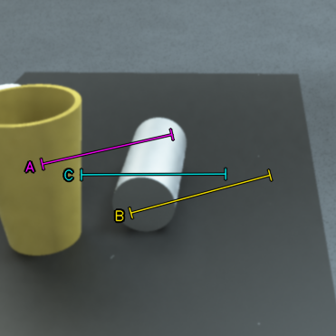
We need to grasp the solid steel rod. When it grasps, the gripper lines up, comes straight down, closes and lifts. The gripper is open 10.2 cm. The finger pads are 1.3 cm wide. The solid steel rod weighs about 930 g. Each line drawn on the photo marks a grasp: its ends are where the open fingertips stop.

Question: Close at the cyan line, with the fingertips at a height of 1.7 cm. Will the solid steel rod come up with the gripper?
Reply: Yes.
